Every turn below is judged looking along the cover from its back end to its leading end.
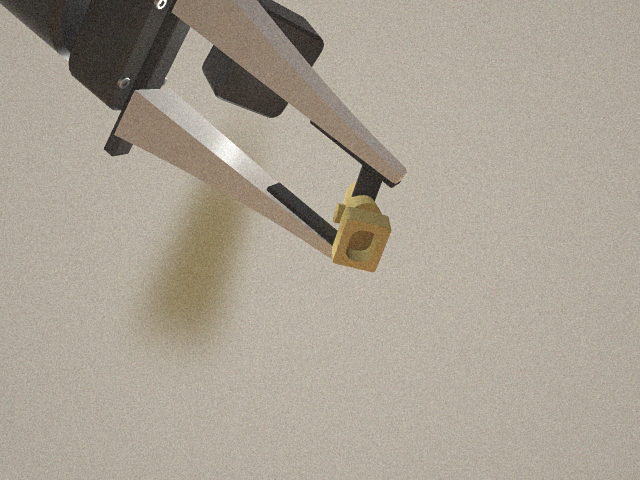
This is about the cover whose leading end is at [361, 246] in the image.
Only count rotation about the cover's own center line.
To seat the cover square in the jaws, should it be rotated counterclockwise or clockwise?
counterclockwise

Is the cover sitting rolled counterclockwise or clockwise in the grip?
clockwise
